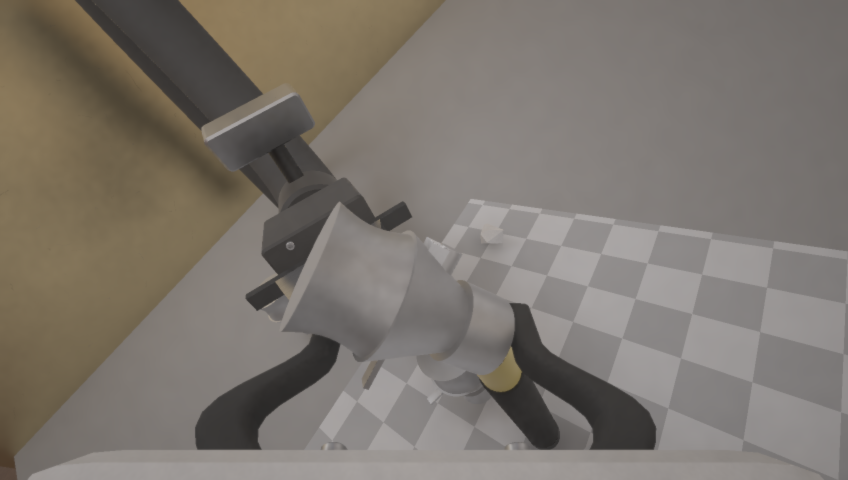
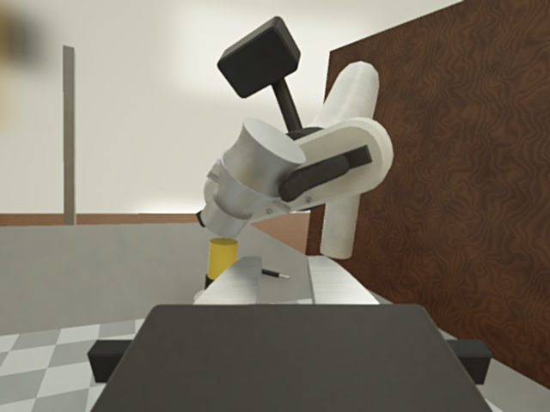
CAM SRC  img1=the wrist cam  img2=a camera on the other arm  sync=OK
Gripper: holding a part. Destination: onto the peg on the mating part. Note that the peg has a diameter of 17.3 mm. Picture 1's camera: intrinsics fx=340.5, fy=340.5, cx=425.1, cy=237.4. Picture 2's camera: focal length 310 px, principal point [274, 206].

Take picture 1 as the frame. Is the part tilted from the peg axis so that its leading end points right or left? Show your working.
Leading end at [487, 334]
50 mm back along its center line: [354, 281]
If it were straight, that would be at [431, 245]
The difference has a component of 96.1 px left
At about 3.4 px/mm, that's 96.1 / 3.4 = 28.3 mm
Its top leans asin(28.3 / 50) = 34° that way, so its leading end points right
Answer: Right
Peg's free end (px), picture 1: [485, 347]
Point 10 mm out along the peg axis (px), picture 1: [476, 336]
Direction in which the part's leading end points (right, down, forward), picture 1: [0.85, 0.41, 0.34]
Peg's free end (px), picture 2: [224, 241]
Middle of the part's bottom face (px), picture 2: [220, 222]
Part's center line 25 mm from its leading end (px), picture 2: [240, 192]
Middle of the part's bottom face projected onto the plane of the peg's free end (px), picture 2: [219, 239]
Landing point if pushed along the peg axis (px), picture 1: [496, 347]
